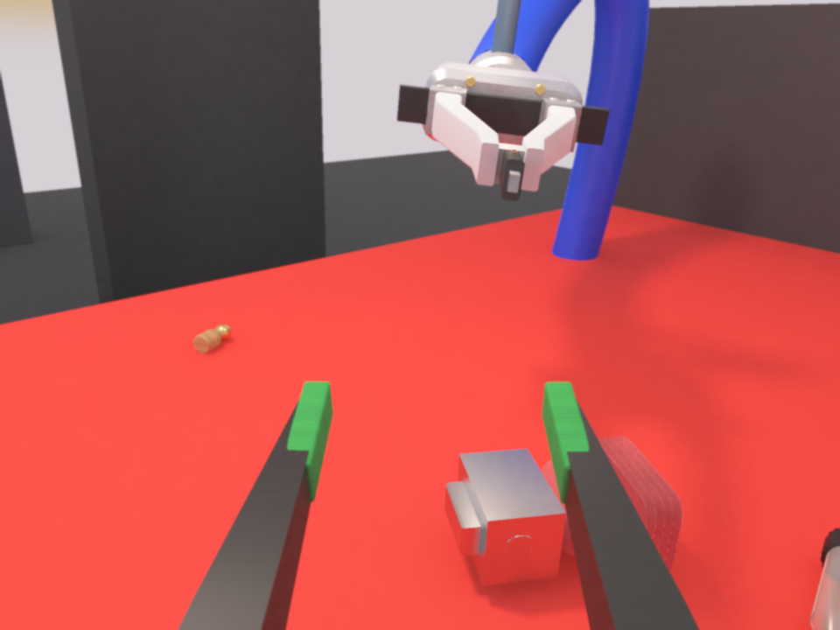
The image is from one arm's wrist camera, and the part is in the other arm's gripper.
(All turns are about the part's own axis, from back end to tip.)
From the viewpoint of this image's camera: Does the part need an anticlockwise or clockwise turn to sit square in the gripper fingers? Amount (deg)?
0 degrees
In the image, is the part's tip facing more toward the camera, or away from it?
Toward
